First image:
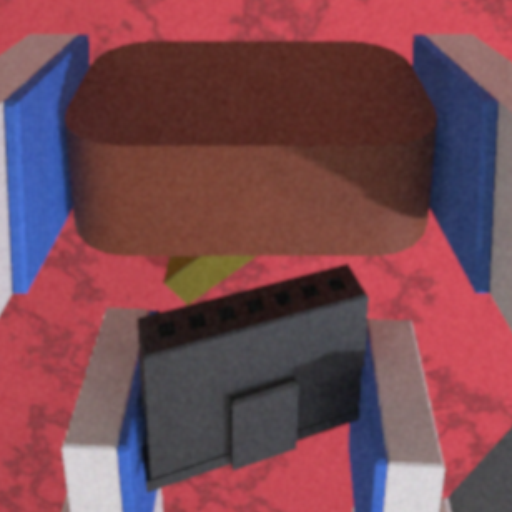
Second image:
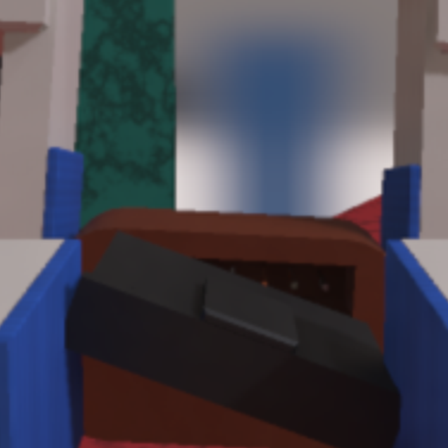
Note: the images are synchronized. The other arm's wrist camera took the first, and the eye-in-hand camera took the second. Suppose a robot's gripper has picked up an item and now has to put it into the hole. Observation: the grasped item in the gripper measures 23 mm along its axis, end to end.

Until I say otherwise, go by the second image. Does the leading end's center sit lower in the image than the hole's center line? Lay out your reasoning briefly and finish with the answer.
Leading end at (233, 301), hole at (234, 285)
Gap along the axis ≈ 13.4 mm
Pushed straight in, it lands at (233, 273)
Its miss has a component of 12.0 px toward the top of the picture
Scale that way ≈ 7.14 px/mm
Offset = 12.0 / 7.14 = 1.7 mm
Answer: no
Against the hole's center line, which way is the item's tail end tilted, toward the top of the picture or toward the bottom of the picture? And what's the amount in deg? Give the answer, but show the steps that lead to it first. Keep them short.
Leading end at (233, 301)
20 mm back along its center line: (233, 359)
If it were straight, that would be at (233, 358)
The difference has a component of 0.6 px toward the bottom of the picture
At about 9.76 px/mm, that's 0.6 / 9.76 = 0.1 mm
Its tail end leans asin(0.1 / 20) = 0° that way
Answer: 0°
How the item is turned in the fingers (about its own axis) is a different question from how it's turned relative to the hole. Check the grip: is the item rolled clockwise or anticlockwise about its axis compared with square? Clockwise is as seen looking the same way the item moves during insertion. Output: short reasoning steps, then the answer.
Across its leading end, its midline runs from (108, 255) to (357, 347)
Square in the fingers, that would run from (100, 301) to (366, 301)
So it's rolled about 21° clockwise
Answer: clockwise
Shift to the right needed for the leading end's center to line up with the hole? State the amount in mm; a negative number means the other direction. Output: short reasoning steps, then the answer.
Leading end at (233, 301), hole at (234, 285)
Gap along the axis ≈ 13.4 mm
Pushed straight in, it lands at (233, 273)
Its miss has a component of 1.2 px to the left
Scale that way ≈ 7.29 px/mm
Offset = 1.2 / 7.29 = 0.2 mm
Answer: 0.2
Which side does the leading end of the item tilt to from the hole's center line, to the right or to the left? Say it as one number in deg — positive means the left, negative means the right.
0
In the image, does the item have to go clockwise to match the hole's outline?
No.
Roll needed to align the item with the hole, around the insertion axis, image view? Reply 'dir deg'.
ccw 18
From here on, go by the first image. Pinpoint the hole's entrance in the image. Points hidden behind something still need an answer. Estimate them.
(256, 217)
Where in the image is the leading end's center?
(255, 305)
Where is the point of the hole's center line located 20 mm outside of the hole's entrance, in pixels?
(256, 332)
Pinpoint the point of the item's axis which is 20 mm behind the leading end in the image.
(254, 412)
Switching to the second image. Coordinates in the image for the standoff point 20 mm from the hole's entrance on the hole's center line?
(234, 332)
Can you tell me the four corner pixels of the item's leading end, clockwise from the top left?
(118, 230), (367, 322), (347, 372), (99, 280)
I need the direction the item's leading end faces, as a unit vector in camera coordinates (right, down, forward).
[0.01, -0.08, 1.00]
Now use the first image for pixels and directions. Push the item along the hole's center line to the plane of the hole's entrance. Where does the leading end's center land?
(255, 225)
